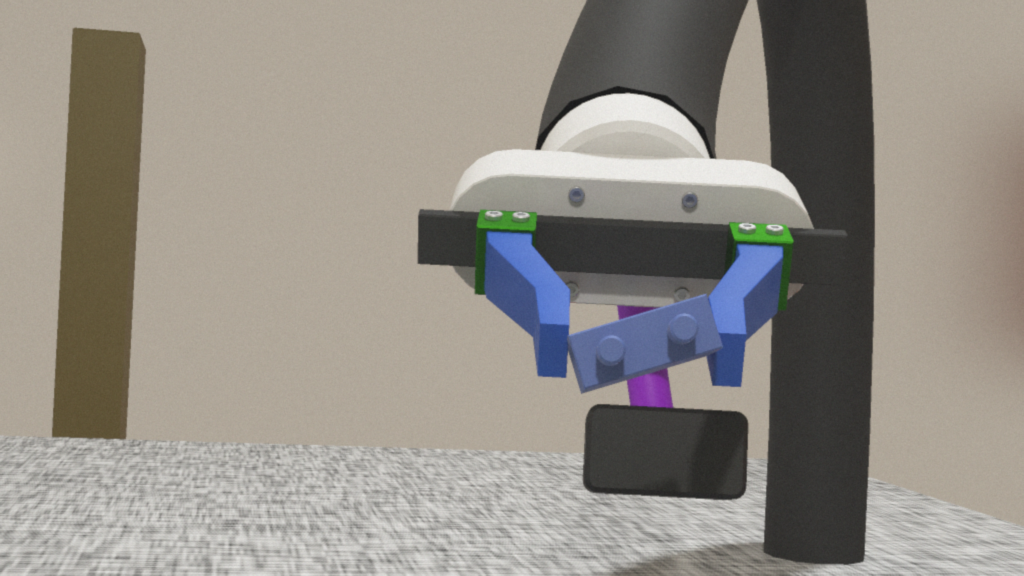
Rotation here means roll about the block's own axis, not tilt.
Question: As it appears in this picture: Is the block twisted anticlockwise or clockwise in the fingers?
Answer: anticlockwise
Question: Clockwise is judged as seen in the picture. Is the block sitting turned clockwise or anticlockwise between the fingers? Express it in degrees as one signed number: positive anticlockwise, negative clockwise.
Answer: +19.7
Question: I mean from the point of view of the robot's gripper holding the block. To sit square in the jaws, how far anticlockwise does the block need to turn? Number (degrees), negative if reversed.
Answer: +19.7
